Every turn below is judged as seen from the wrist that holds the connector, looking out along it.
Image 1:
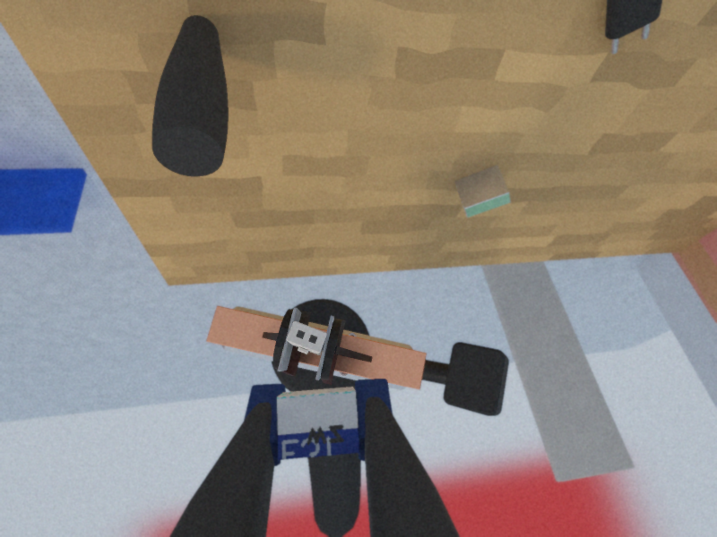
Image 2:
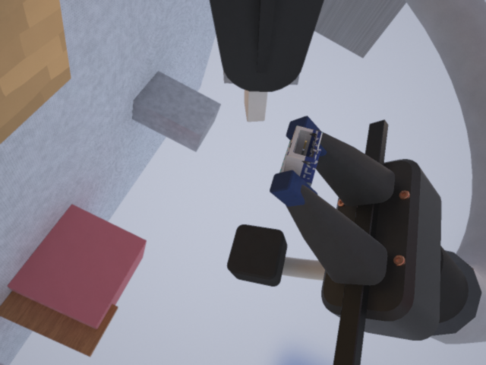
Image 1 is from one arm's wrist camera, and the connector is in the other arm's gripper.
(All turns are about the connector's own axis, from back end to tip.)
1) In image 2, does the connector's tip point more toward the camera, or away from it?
Away
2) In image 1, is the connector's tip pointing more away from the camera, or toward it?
Toward
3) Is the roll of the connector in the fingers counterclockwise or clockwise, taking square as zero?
Counterclockwise
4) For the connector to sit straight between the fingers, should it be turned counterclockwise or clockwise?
Clockwise
